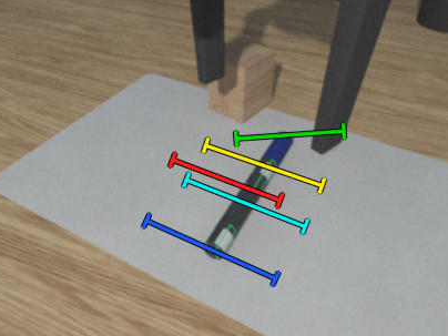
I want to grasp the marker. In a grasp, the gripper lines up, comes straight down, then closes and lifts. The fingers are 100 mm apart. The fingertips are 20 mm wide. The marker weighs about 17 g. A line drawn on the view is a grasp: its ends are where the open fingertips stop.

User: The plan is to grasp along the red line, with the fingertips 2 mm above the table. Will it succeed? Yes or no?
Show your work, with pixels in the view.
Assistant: Open fingertips: [172, 159] and [279, 200]
Way in: clear.
The fingers overlap it by 14 mm from their tips.
Width at the pads: 15 mm
Once gripped, the pads press on it head-on.
Weight: about 17 g
Center of mass: [254, 186], 2 mm horizontally from the middle of where it's gripped
The pads can hold that.
Answer: Yes
